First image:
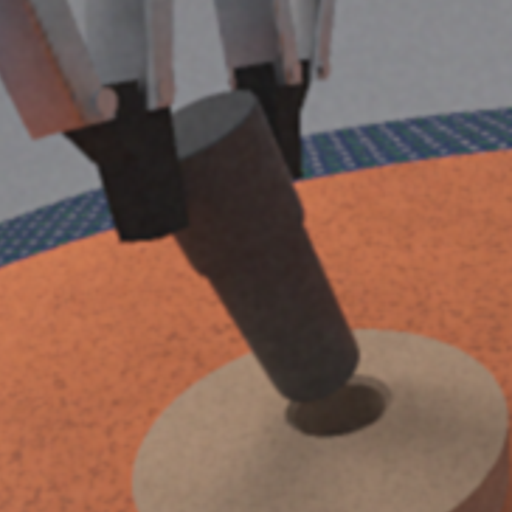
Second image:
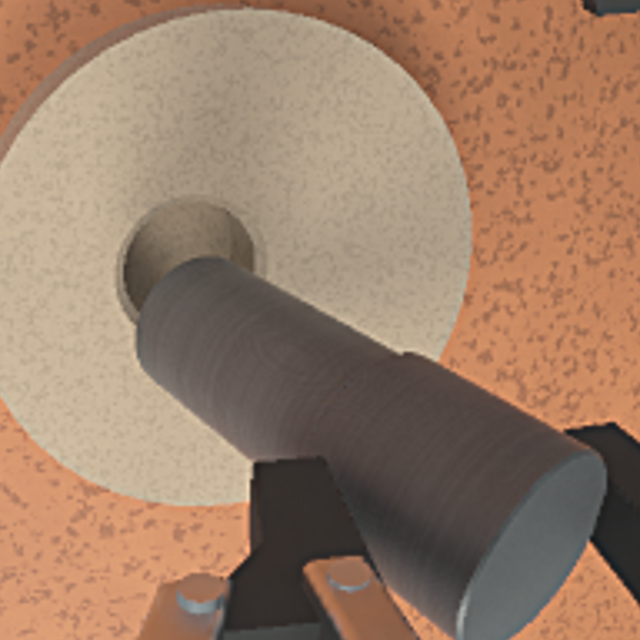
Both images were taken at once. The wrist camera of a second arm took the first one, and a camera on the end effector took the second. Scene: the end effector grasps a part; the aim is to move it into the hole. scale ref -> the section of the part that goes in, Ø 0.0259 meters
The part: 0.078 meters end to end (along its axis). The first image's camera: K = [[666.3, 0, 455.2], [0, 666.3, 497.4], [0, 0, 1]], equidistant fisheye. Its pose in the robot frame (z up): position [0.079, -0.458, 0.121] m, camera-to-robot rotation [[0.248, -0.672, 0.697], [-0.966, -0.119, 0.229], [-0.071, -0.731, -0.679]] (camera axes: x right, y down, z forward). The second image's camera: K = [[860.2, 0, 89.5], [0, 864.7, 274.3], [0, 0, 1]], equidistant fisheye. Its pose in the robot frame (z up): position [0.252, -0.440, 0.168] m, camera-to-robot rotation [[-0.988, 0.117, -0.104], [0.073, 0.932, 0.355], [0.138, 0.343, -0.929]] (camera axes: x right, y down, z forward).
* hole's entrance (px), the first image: x=338, y=403
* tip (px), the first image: x=315, y=364
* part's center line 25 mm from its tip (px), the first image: x=281, y=301
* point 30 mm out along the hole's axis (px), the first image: x=318, y=308
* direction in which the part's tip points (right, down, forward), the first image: [0.18, 0.48, 0.86]
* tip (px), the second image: x=196, y=324
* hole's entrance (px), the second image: x=193, y=272
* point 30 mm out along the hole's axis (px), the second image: x=239, y=336
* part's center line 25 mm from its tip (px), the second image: x=282, y=381
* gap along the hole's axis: 0.0111 m
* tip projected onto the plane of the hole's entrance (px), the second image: x=182, y=301
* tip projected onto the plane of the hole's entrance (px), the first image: x=323, y=397
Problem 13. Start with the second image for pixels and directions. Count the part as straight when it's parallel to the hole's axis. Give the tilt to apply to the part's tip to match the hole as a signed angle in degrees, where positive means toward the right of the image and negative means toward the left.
+19°
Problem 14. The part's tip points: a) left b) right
a
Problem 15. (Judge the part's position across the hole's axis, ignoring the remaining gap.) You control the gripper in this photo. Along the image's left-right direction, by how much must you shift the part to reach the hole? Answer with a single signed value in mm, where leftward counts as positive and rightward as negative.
-1.9 mm
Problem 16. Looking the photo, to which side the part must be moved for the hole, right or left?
Right
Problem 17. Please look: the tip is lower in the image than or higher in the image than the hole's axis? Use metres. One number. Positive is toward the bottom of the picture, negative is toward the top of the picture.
+0.0059
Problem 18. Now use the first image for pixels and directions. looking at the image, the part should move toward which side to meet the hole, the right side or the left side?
the right side
